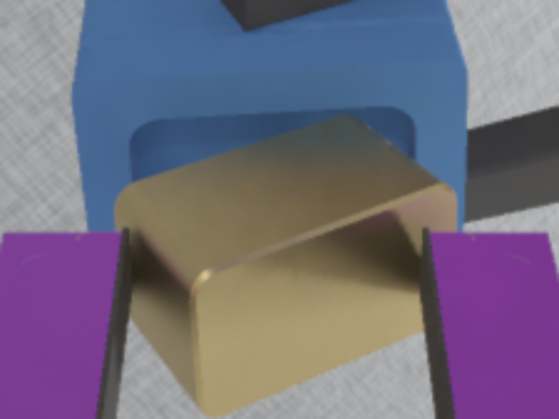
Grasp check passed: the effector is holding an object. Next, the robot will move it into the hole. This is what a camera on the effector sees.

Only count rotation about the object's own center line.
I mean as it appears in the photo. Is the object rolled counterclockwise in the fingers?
Yes
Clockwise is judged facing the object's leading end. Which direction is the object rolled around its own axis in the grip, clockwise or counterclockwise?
Clockwise
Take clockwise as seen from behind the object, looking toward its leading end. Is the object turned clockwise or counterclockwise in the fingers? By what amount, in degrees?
Counterclockwise, 3 deg
